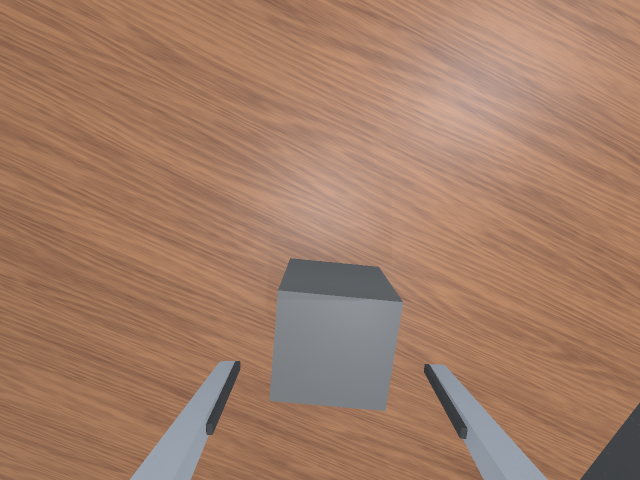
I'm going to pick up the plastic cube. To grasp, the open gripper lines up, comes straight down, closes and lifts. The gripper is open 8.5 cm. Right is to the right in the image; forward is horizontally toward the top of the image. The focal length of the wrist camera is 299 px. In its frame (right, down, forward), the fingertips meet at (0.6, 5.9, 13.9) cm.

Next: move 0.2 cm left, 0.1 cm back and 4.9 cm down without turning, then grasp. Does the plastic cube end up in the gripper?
Yes
